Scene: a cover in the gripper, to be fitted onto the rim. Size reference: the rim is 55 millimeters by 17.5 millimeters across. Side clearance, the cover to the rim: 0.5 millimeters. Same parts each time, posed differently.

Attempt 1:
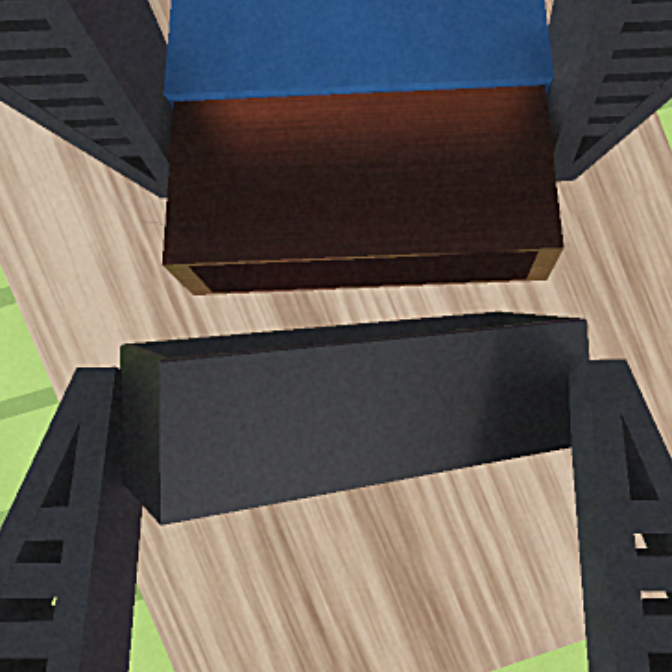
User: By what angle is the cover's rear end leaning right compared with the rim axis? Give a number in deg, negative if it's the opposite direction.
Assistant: 1

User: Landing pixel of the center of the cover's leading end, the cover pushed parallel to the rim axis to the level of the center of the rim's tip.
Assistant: [362, 256]

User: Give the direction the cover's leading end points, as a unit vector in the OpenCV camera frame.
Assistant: [-0.04, -0.99, 0.11]

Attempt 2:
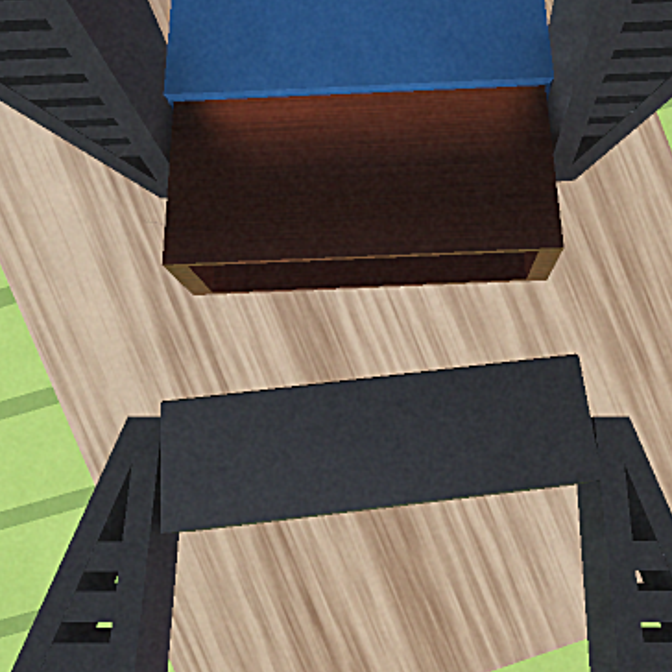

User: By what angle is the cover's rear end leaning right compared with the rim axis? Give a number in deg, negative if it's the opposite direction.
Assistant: 4

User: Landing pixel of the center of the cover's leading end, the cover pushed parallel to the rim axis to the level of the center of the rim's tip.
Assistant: [371, 290]

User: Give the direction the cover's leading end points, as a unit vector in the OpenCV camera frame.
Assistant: [-0.11, -0.91, 0.39]

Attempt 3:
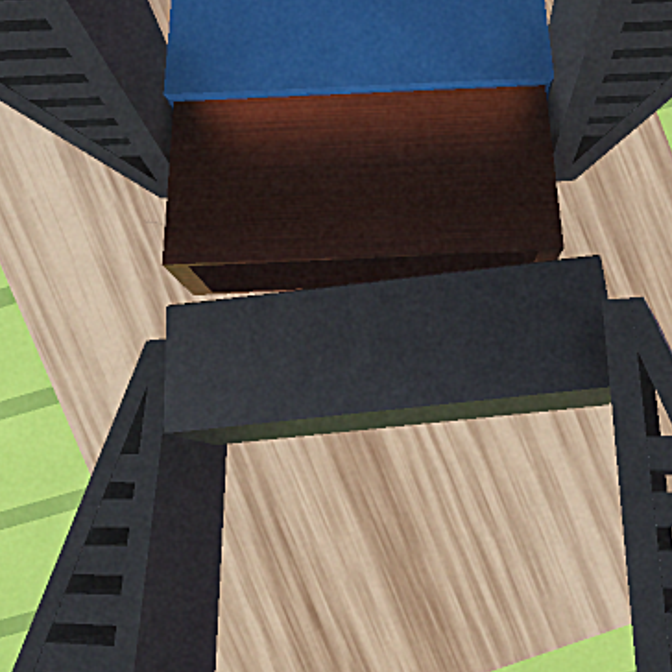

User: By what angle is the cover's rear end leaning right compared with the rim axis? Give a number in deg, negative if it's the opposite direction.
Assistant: 3

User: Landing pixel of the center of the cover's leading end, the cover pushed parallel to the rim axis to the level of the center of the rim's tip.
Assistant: [388, 271]

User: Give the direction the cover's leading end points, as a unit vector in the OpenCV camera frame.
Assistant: [-0.08, -0.91, 0.40]

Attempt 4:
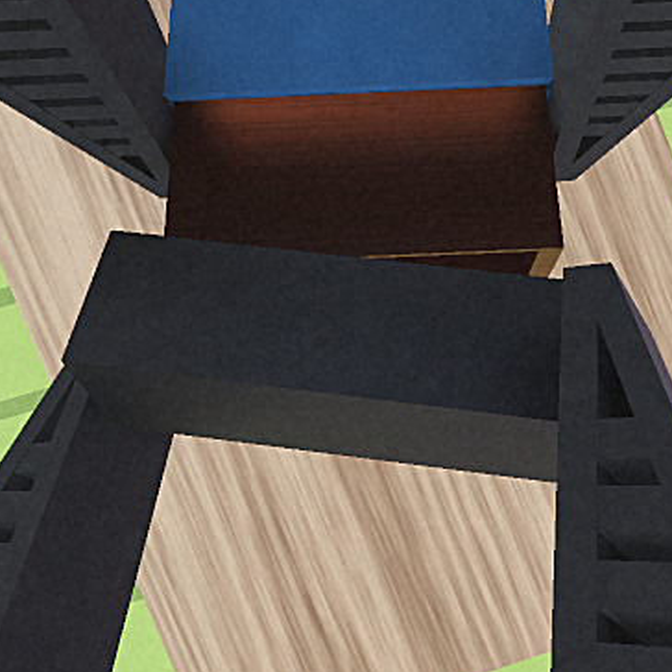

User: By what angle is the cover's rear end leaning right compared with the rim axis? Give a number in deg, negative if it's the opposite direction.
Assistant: -10

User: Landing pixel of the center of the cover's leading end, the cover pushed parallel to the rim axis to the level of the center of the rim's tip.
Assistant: [356, 242]

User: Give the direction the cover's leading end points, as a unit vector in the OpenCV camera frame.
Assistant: [0.13, -0.80, 0.59]

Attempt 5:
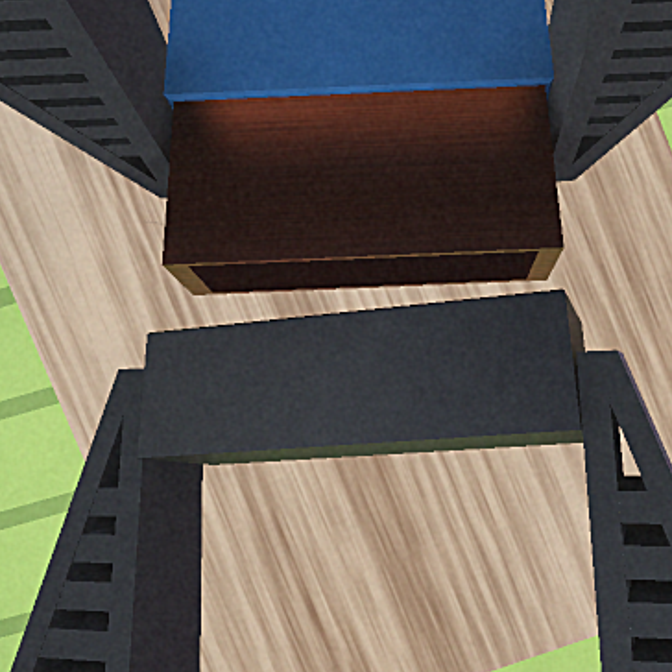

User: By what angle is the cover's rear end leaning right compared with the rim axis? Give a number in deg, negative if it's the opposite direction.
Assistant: 0

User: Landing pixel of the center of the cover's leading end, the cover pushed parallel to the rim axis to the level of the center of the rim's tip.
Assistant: [366, 273]

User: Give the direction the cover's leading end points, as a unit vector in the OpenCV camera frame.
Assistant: [-0.04, -0.92, 0.39]

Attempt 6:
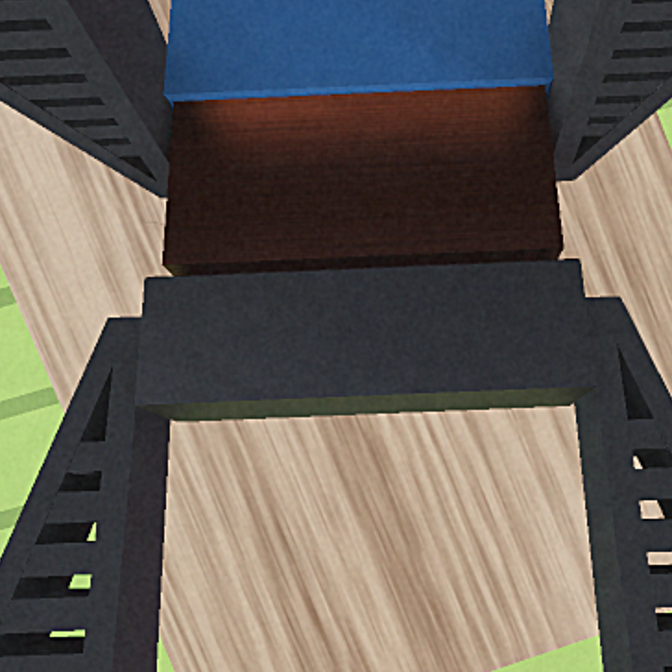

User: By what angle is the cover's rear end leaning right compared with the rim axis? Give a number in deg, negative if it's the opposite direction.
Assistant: 0

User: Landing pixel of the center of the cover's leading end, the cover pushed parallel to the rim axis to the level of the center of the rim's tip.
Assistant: [366, 273]

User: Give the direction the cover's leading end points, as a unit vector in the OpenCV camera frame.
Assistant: [-0.04, -0.92, 0.39]

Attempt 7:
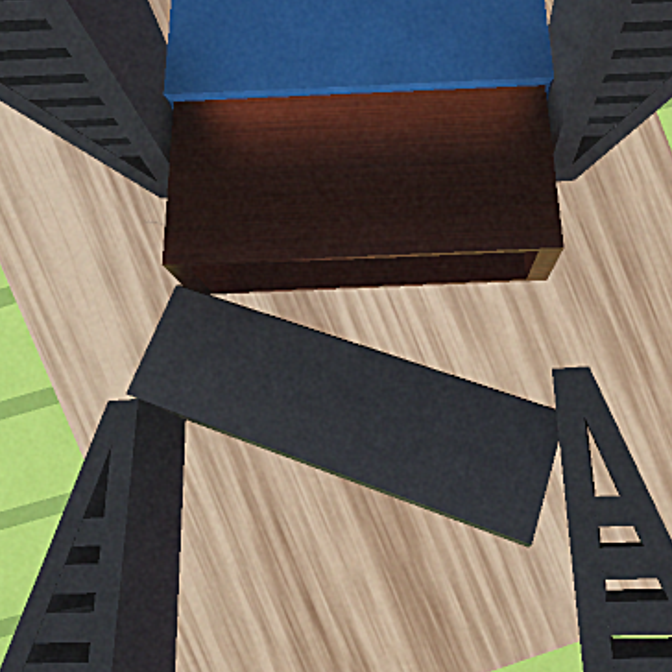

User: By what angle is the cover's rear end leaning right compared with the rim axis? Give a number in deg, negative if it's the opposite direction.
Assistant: -21

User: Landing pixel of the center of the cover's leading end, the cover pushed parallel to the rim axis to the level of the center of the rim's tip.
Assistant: [369, 287]

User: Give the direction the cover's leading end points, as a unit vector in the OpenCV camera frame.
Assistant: [0.33, -0.87, 0.37]

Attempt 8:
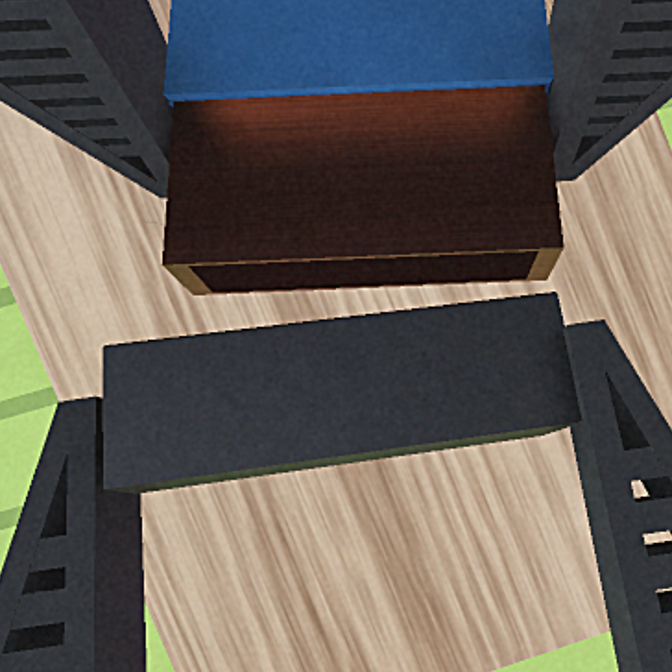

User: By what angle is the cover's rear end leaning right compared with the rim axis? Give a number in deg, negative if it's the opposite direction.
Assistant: 6

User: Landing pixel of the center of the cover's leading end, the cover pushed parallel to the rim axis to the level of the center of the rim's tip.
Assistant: [335, 269]

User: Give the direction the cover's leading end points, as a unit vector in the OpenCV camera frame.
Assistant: [-0.14, -0.92, 0.38]
